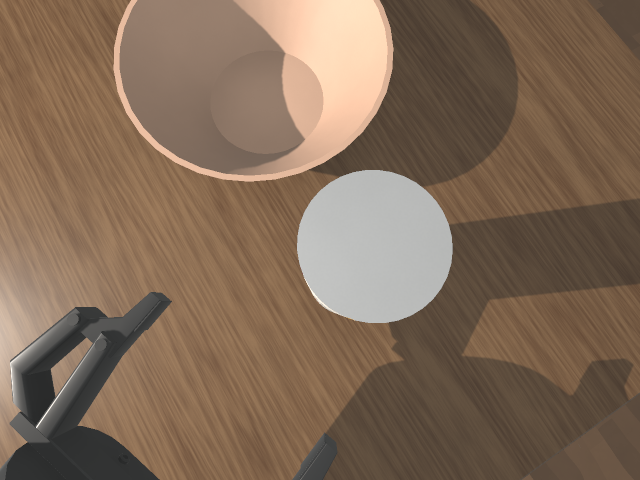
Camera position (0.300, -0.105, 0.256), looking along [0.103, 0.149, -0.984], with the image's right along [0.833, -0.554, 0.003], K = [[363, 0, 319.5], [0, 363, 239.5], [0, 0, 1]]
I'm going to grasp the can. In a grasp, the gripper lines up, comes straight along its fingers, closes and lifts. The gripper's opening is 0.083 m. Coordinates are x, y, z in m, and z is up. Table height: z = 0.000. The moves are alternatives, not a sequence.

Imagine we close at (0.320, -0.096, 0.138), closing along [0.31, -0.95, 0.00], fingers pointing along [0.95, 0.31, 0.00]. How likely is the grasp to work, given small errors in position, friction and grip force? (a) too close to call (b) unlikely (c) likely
a

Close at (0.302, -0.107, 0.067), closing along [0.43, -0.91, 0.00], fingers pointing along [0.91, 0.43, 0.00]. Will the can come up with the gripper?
No.

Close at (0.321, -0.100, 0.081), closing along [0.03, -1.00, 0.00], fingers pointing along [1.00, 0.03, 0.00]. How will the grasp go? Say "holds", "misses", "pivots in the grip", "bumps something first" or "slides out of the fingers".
holds

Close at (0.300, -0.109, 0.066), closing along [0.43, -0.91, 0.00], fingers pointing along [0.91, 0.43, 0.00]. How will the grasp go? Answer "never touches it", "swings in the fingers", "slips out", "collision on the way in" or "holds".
never touches it

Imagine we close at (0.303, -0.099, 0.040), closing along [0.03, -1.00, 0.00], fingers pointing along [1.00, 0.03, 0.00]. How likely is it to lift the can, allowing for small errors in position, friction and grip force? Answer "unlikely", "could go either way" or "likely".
unlikely

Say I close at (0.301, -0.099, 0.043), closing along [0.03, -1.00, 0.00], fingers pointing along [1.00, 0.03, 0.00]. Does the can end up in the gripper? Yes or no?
No
